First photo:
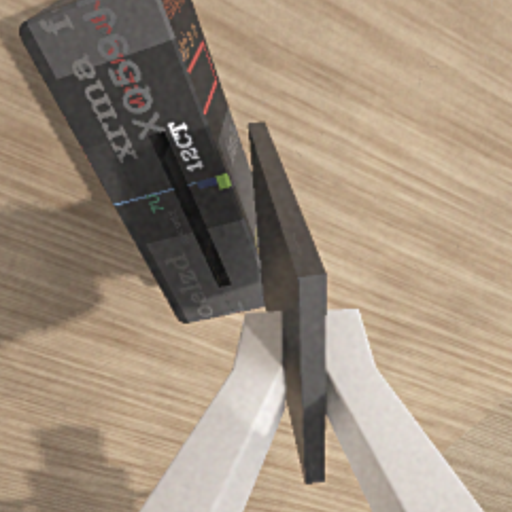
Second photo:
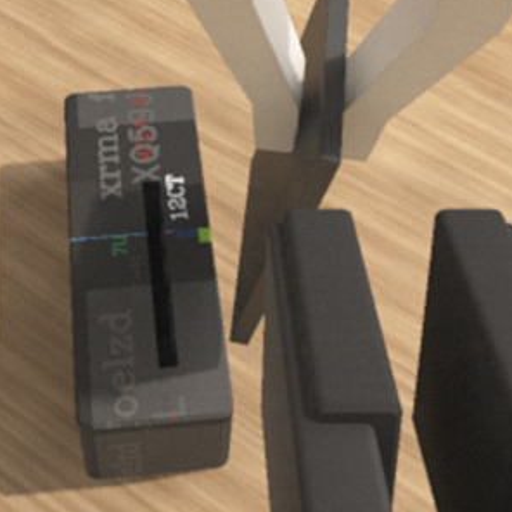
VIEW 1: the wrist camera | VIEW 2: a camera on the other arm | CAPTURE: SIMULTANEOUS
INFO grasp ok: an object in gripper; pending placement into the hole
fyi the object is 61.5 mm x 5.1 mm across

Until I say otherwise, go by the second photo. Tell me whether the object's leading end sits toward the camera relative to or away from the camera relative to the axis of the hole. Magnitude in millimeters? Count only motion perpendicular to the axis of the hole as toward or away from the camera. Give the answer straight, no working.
away, 2 mm
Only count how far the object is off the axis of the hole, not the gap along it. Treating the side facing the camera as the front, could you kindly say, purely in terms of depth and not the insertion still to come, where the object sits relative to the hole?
Behind it
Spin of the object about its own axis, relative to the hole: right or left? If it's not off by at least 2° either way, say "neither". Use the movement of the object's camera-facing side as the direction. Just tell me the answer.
left
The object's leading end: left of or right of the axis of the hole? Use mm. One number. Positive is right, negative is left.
26
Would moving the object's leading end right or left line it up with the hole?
left
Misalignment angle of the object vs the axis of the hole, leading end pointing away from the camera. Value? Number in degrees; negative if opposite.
-1.5
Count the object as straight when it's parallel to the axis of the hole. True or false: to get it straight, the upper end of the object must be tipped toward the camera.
True
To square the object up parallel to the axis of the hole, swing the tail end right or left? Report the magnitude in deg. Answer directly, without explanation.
left, 10.7°
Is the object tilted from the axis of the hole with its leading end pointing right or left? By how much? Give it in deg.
left, 10.7°
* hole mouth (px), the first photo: [194, 218]
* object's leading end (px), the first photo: [263, 218]
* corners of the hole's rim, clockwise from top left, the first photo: [148, 135], [164, 130], [232, 284], [218, 287]
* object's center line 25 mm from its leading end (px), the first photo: [274, 257]
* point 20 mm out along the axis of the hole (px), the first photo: [185, 249]
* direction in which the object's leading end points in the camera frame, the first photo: [-0.14, -0.64, 0.75]
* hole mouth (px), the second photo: [159, 268]
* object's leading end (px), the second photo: [249, 247]
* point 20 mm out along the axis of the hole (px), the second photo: [158, 231]
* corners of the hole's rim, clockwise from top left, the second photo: [141, 181], [159, 180], [179, 366], [158, 368]
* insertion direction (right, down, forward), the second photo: [0.00, 0.63, 0.78]
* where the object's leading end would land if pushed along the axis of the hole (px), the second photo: [247, 265]
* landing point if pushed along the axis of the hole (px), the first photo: [265, 203]
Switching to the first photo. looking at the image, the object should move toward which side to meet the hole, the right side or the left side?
the left side
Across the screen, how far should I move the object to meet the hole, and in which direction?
23 mm to the left
